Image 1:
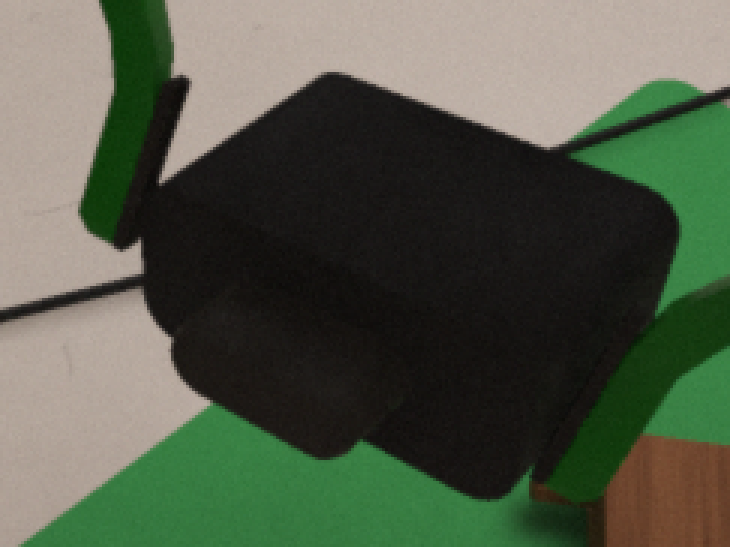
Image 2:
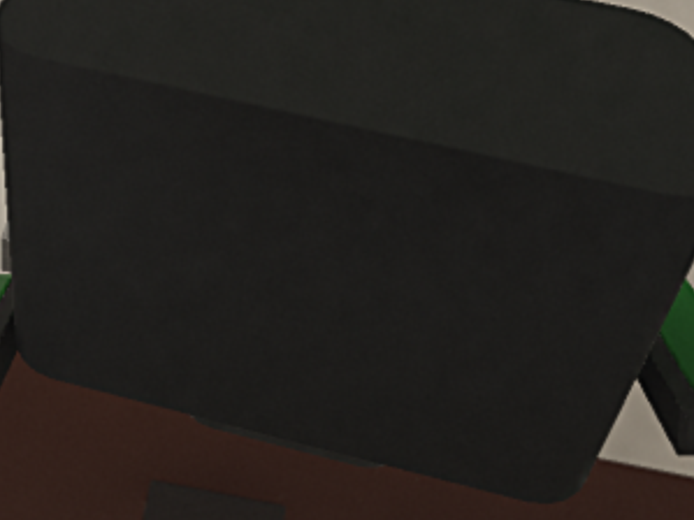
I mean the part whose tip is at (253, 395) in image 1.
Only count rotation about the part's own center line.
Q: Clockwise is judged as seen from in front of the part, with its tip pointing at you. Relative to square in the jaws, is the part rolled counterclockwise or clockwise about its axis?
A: counterclockwise

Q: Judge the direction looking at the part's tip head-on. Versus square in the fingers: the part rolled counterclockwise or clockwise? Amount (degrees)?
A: counterclockwise, 11 deg

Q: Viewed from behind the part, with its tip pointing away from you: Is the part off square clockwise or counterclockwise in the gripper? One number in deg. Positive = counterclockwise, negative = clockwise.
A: -11

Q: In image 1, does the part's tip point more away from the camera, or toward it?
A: toward
